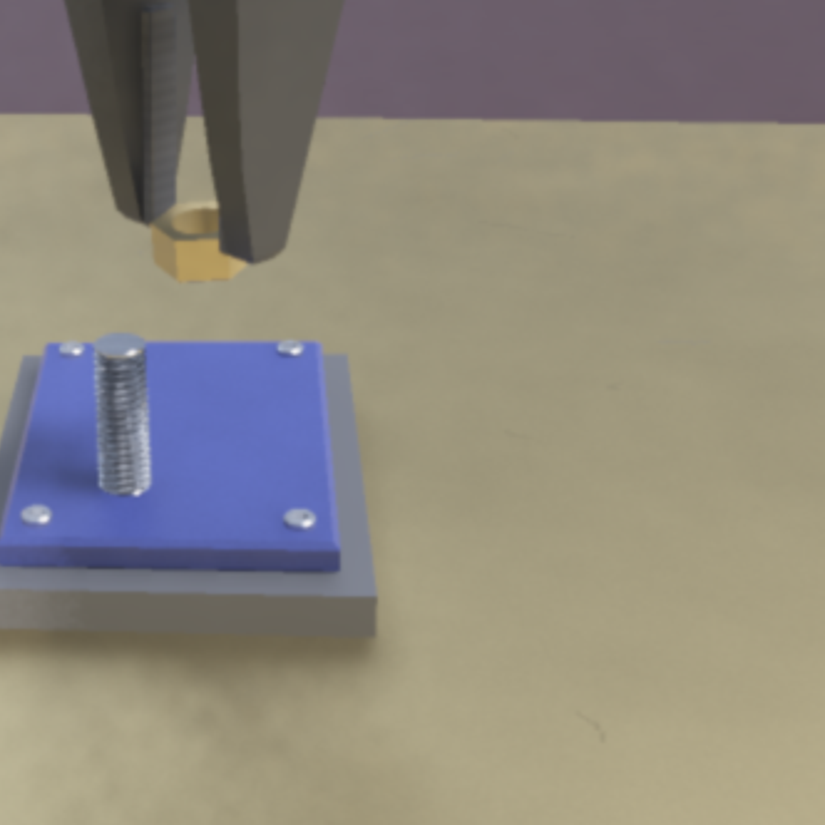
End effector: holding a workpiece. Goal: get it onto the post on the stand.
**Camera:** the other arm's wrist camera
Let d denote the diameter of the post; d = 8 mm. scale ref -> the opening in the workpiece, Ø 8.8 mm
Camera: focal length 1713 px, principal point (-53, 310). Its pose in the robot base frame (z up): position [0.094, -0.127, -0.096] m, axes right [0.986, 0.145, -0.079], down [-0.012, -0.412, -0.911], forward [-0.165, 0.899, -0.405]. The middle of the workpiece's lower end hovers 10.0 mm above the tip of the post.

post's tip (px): (119, 343)
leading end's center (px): (204, 262)
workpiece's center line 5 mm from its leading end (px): (202, 231)
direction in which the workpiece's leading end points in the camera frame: [0.13, 0.88, 0.46]
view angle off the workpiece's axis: 63 degrees
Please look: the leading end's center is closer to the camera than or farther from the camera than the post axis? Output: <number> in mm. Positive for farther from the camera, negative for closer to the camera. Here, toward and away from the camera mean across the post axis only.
+6.0
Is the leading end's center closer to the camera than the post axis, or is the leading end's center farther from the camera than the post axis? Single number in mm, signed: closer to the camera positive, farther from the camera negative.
-6.0
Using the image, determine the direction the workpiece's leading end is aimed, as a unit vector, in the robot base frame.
[0.04, 0.07, -1.00]
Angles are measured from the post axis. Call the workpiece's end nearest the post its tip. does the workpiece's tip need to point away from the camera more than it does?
no
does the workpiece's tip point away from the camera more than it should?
yes
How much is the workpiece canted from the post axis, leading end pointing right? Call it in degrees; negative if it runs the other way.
+2
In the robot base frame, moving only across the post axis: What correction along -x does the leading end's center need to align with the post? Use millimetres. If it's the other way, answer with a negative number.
+12.5
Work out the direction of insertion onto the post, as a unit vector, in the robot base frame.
[0.00, 0.00, -1.00]
